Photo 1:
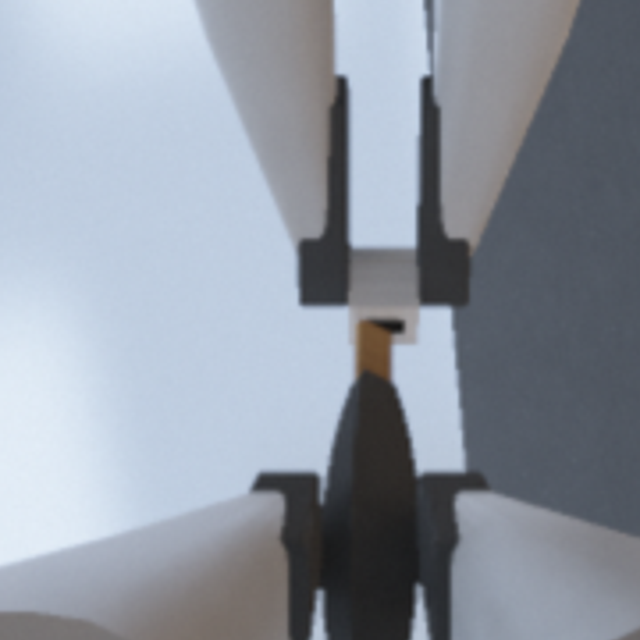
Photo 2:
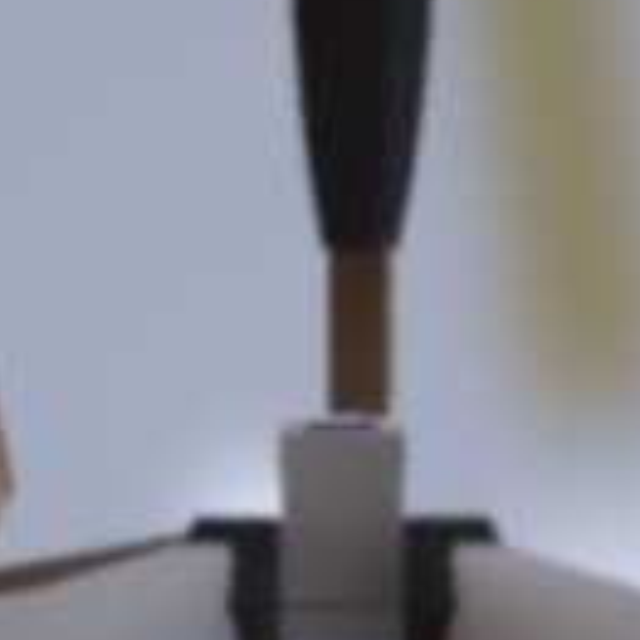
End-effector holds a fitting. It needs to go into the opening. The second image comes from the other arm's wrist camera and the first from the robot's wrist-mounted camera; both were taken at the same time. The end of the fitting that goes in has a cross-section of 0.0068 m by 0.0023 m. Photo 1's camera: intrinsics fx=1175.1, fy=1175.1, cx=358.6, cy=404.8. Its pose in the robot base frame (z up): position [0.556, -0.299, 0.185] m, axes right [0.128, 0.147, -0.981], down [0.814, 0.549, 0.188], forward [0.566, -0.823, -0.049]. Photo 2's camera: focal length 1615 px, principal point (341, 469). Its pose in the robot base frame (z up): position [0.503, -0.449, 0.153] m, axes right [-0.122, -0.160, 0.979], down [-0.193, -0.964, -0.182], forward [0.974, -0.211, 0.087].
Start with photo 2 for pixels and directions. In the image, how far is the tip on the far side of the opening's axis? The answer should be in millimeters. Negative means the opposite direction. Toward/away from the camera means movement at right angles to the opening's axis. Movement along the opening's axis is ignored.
0.0

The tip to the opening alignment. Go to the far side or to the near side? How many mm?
0.0 mm

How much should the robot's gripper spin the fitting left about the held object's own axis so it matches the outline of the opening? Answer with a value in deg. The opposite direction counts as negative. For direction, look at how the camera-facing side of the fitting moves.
-31.5

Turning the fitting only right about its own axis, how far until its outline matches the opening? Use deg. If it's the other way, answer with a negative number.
31.5

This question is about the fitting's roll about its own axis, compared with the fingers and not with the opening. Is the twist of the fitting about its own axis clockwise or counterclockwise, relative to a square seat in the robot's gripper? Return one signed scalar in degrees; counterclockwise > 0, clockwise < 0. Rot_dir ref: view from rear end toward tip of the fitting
-31.5

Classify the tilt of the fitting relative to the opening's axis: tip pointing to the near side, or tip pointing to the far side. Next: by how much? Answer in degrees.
3.1 degrees to the near side

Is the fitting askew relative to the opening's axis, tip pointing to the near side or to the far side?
Near side

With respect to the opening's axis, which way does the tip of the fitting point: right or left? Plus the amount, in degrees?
0.3 degrees left
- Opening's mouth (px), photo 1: (383, 326)
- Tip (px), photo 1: (373, 330)
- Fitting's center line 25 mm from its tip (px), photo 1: (372, 417)
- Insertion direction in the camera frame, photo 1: [0.01, -0.57, 0.82]
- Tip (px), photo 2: (359, 415)
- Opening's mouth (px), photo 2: (341, 426)
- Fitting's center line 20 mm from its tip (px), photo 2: (360, 217)
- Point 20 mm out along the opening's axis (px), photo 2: (341, 229)
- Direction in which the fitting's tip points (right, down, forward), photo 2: [-0.01, 0.99, 0.14]
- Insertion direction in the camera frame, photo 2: [0.00, 0.98, 0.19]
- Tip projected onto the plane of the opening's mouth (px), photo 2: (359, 426)
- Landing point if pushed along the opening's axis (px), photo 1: (373, 326)

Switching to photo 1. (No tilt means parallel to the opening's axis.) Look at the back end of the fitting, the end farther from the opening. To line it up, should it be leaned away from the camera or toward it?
Toward it

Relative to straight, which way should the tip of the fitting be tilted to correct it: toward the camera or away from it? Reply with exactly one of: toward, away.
away

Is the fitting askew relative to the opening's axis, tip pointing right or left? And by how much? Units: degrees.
0.4 degrees right

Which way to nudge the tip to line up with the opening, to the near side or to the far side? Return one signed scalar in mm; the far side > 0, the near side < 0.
0.0
